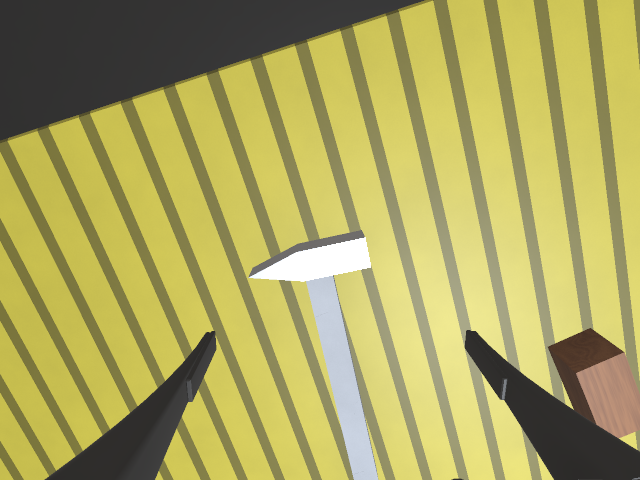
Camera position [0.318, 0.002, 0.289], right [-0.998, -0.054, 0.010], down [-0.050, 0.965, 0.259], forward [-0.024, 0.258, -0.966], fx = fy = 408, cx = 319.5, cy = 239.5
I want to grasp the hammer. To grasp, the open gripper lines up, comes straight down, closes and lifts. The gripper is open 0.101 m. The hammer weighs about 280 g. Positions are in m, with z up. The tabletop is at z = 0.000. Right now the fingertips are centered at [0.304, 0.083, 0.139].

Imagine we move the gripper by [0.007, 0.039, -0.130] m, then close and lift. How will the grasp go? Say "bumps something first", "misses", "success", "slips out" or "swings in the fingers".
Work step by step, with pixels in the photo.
Open fingertips: [248, 300] and [385, 299]
Their height above the table: 0.010 m
Way in: clear.
The fingers overlap it by 0.007 m from their tips.
Width at the pads: 0.020 m
Once gripped, the pads press on it about 5° from head-on.
Weight: about 280 g
Center of mass: [323, 275], 0.020 m horizontally from the middle of where it's gripped
The pads can hold that.
Answer: success

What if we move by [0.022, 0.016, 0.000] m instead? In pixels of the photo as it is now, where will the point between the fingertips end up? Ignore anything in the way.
[285, 371]

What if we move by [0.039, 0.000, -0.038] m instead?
[257, 297]

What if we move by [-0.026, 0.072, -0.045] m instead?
[373, 417]

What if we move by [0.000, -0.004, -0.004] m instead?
[341, 325]

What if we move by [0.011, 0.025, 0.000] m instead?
[310, 392]

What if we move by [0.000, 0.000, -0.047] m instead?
[335, 294]
